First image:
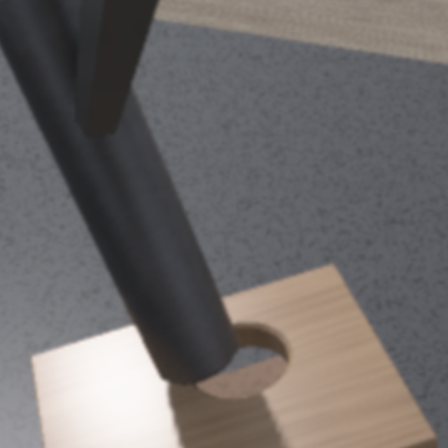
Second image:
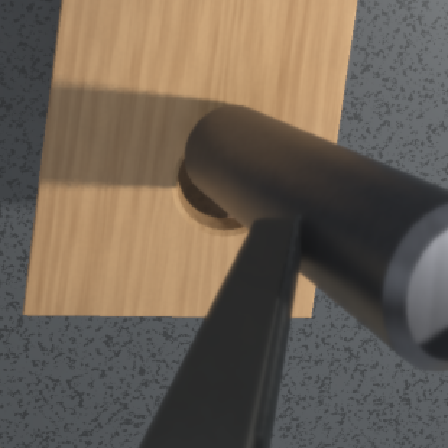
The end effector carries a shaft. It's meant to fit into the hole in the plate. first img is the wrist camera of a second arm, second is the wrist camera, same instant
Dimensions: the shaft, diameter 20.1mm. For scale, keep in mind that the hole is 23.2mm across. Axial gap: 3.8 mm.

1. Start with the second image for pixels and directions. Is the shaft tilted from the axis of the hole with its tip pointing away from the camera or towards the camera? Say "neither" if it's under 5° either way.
neither
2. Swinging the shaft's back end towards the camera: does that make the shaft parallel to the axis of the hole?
no
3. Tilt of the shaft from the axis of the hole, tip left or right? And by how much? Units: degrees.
left, 17°
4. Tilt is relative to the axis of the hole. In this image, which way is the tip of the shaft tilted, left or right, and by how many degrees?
Left, 17 degrees
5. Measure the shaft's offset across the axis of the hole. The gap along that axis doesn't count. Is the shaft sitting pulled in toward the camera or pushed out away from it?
Pulled in toward the camera, 8.9 mm.
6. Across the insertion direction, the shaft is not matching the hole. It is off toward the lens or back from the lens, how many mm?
Toward the lens, 8.9 mm.
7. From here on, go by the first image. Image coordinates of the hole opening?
[239, 358]
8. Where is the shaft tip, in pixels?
[201, 363]
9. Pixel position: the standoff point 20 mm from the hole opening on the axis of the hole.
[224, 295]
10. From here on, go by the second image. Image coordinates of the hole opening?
[229, 182]
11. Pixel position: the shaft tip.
[227, 149]
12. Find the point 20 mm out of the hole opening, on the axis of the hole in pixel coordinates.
[232, 216]
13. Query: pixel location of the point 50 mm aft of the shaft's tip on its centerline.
[325, 207]
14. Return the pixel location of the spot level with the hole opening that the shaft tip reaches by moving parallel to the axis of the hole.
[227, 144]
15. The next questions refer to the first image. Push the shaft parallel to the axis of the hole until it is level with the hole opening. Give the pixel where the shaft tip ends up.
[205, 375]
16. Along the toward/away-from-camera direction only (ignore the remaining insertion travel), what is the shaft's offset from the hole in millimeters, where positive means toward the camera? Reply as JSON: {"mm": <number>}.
{"mm": 2.4}
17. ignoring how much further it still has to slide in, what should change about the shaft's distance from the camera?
make it farther
